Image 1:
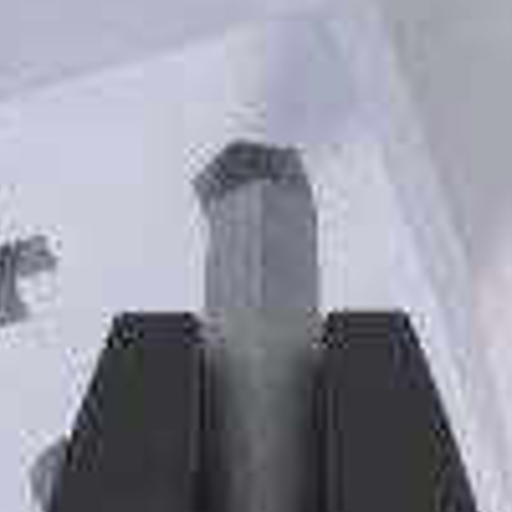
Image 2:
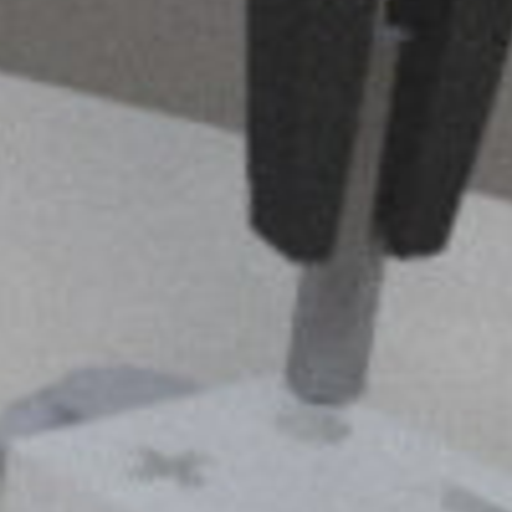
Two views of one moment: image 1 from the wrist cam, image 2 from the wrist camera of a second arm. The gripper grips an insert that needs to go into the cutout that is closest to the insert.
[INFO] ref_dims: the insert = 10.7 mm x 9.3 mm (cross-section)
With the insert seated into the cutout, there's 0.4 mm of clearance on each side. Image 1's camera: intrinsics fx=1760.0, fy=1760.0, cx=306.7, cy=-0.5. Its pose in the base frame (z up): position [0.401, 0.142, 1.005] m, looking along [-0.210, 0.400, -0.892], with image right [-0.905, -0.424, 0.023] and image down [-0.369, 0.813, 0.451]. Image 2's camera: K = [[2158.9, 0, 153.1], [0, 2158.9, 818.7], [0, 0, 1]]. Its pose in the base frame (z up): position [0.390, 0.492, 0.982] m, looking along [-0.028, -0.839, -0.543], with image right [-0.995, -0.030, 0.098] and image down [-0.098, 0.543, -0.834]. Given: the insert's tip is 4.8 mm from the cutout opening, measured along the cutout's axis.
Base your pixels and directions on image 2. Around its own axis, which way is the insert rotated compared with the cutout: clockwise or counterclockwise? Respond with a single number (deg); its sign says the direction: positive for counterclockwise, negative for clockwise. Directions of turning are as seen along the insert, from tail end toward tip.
-19

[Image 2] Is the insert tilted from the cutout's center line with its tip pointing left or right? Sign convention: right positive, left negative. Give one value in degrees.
0
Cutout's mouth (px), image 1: (253, 191)
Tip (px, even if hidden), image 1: (262, 224)
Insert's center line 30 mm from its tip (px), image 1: (262, 458)
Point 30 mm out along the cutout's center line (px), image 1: (252, 411)
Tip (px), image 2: (323, 393)
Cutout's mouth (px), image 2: (312, 426)
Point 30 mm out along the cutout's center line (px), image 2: (345, 204)
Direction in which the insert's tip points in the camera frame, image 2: [-0.10, 0.83, 0.54]
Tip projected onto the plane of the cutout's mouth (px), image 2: (318, 427)
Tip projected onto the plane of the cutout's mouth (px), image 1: (262, 194)
